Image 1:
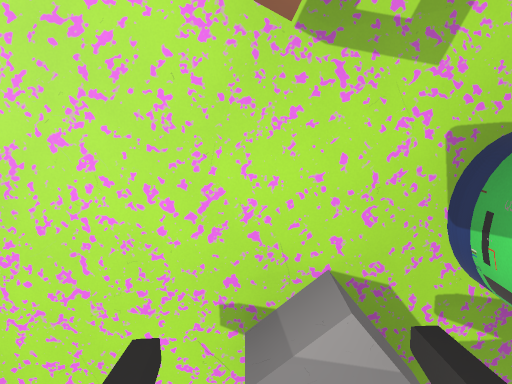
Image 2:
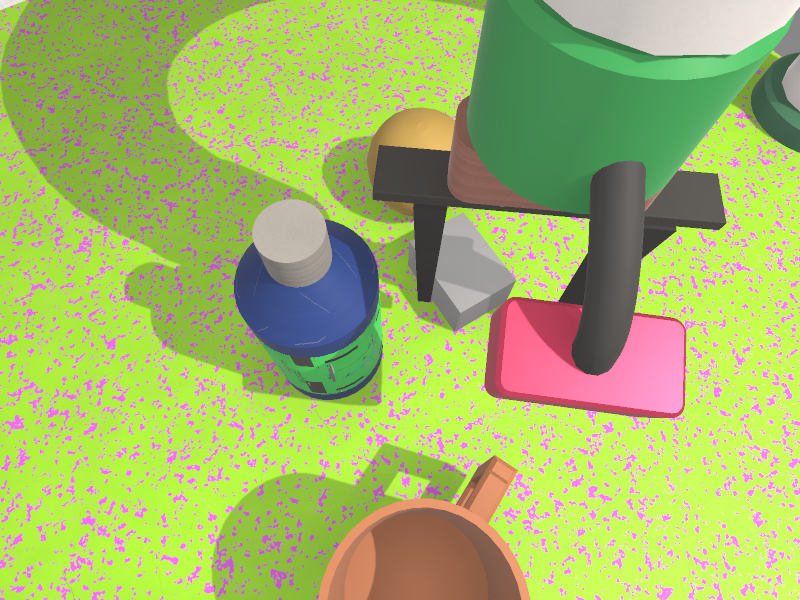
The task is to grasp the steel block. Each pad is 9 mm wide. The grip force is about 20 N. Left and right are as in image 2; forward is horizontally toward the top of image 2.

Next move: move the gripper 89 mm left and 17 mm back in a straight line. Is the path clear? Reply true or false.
false
